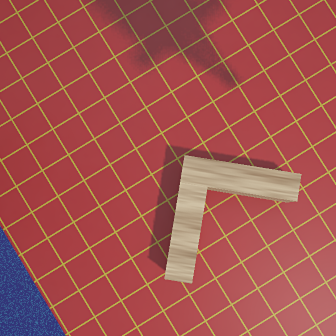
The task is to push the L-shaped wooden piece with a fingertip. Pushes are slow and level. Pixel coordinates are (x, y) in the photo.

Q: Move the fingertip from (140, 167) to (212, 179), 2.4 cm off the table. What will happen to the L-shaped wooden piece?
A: It slides, and turns clockwise by about 20° (seen from above).
